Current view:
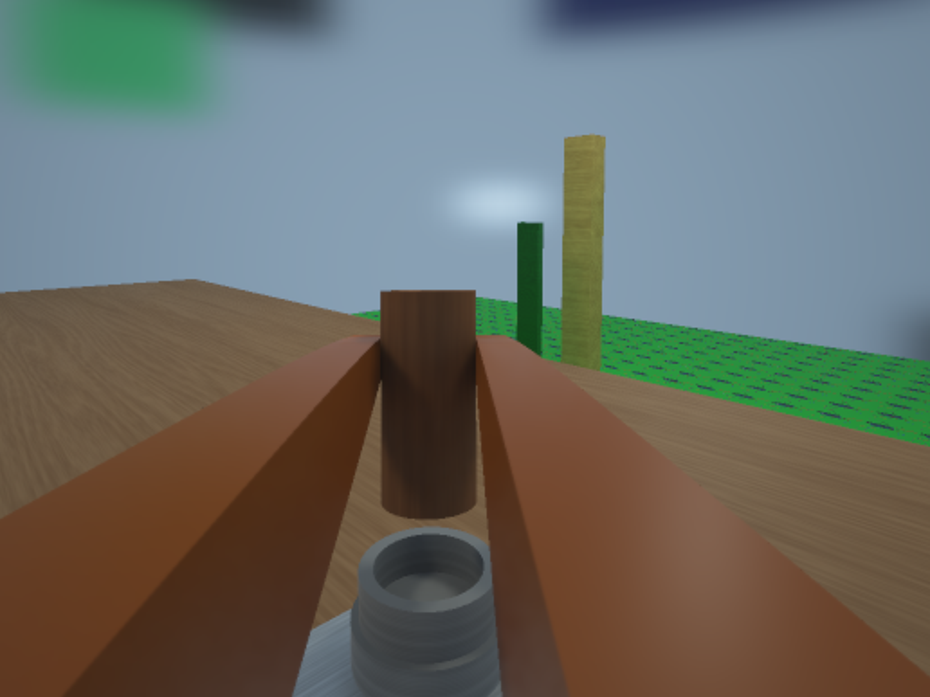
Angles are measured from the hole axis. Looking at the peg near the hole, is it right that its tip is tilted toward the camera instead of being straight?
Yes
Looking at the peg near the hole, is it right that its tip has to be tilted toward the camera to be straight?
No
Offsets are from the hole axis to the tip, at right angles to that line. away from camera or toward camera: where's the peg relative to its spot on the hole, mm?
toward camera, 7 mm
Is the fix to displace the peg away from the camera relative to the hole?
Yes
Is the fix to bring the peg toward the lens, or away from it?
Away from the lens, 7 mm.
